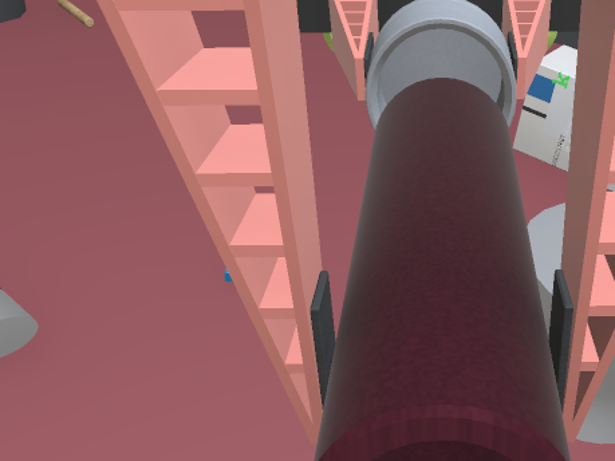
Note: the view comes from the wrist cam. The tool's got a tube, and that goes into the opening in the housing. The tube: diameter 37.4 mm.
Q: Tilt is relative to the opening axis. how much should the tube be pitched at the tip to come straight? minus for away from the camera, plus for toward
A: +2.1°
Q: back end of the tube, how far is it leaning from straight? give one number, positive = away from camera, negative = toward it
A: -2.1°
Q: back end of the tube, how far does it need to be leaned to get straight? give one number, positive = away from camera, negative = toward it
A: +2.1°
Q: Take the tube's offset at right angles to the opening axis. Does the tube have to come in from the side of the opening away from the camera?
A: Yes
